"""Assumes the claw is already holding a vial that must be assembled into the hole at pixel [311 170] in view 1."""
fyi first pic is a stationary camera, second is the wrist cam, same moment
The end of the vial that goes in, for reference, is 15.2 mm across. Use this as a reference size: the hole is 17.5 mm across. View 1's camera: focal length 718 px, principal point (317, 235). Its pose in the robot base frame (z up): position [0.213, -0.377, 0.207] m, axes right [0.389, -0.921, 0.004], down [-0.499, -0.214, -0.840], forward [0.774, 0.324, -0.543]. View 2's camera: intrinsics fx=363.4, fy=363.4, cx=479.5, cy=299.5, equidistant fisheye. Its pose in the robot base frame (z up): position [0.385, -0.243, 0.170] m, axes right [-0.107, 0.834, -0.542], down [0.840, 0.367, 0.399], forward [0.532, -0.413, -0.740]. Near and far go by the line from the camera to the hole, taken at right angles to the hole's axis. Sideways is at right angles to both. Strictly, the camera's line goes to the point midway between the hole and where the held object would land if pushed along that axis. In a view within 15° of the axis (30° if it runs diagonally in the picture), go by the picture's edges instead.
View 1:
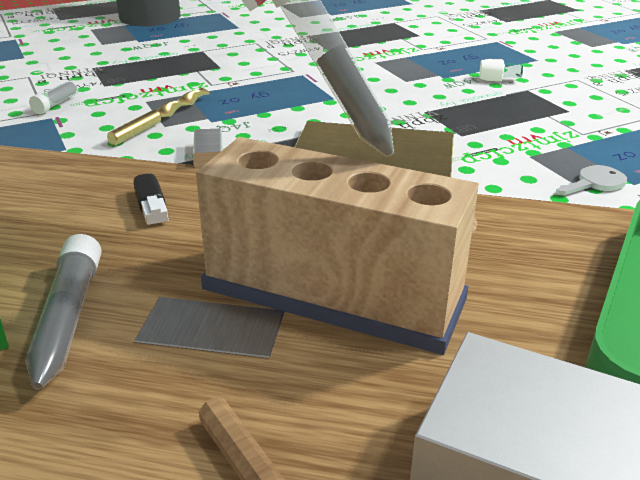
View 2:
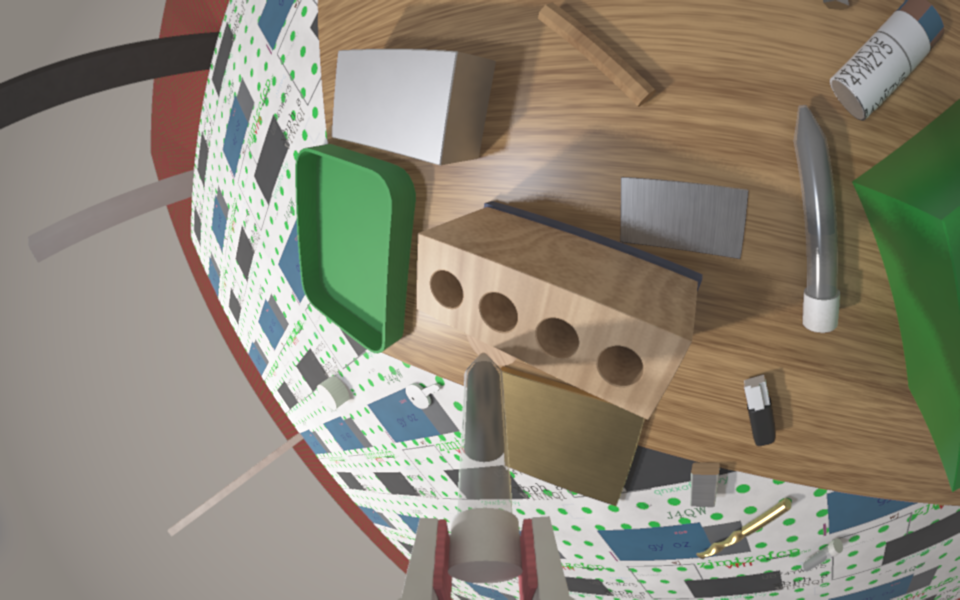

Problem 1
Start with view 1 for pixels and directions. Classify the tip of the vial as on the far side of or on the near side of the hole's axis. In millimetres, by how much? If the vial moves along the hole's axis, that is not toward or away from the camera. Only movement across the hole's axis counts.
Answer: 11 mm to the far side

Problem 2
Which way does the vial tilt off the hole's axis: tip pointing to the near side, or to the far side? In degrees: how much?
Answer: 7 degrees to the near side

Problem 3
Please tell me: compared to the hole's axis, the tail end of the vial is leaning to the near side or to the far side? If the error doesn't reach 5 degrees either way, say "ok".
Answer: Far side

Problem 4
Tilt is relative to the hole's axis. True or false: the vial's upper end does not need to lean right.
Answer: false

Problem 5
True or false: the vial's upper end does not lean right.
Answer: true
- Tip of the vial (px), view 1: (390, 154)
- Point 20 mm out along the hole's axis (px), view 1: (311, 127)
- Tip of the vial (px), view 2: (483, 356)
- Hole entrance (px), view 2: (556, 339)
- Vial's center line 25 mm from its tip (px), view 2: (483, 395)
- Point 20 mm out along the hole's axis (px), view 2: (533, 368)
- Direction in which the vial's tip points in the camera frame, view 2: [0.00, -0.46, 0.89]
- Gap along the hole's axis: 3 mm
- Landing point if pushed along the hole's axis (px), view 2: (487, 352)
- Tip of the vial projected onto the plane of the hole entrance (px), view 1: (389, 160)
